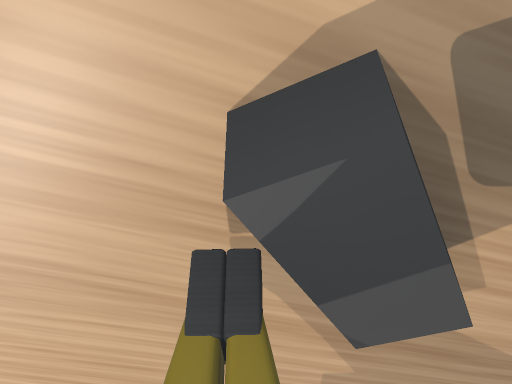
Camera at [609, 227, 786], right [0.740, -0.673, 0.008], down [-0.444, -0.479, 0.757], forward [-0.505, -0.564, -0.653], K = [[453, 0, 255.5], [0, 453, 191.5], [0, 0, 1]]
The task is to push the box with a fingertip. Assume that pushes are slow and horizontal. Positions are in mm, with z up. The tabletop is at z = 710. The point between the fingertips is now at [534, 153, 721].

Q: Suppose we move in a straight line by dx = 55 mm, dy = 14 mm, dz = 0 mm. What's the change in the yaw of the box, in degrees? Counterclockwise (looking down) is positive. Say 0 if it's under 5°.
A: -44

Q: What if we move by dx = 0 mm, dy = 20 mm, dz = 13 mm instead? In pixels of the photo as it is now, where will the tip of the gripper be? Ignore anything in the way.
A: [164, 280]

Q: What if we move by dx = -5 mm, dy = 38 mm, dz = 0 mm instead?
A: [96, 209]
